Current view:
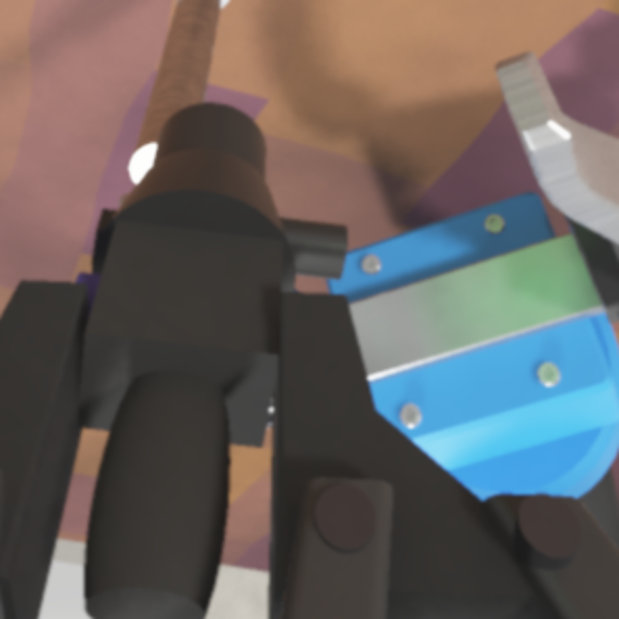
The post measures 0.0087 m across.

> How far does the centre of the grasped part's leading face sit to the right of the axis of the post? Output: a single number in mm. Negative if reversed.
6.3
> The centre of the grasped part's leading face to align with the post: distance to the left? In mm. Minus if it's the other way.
6.3
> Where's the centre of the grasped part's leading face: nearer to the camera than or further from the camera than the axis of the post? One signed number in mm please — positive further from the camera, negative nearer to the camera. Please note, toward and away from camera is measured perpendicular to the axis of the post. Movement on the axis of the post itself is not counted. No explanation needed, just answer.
-6.0
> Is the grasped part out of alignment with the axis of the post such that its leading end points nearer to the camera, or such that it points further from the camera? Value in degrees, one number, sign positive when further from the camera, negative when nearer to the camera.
0
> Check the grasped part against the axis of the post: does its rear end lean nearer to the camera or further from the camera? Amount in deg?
0 deg
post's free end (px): (161, 170)
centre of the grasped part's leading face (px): (211, 148)
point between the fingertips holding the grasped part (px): (183, 339)
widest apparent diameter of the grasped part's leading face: 110 px
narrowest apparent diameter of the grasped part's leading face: 92 px
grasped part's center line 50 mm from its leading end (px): (160, 501)
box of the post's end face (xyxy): [130, 144, 192, 195]
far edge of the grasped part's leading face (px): (202, 192)
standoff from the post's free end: 1.4 mm
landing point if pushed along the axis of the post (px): (212, 142)
